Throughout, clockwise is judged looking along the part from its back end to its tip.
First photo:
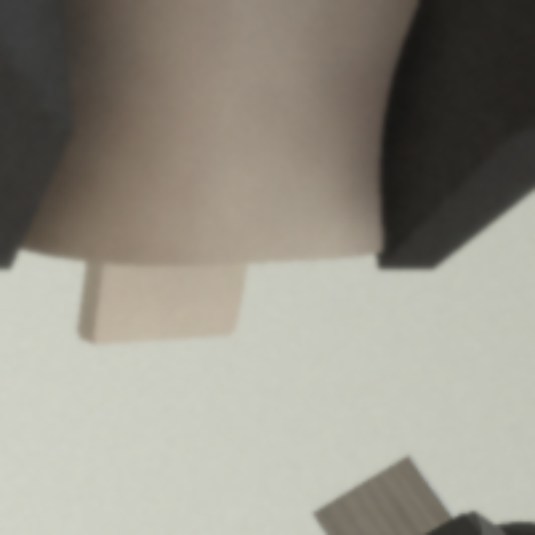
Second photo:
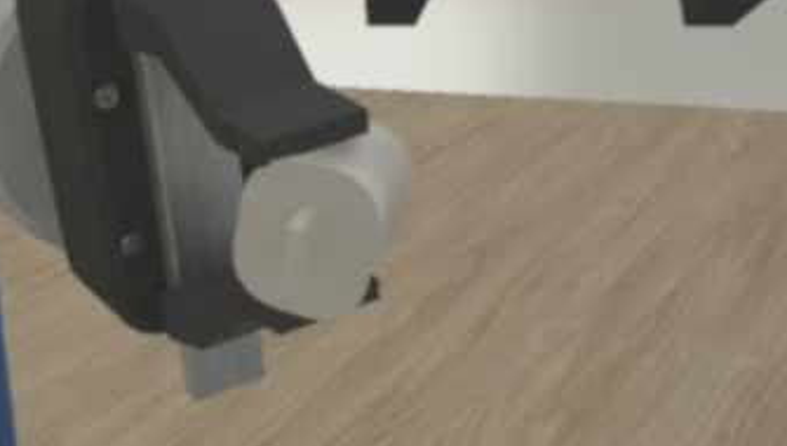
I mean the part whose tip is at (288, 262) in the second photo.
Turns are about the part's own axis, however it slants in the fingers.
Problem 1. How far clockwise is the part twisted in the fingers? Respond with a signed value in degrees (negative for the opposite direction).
-16
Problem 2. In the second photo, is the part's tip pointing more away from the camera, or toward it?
Toward
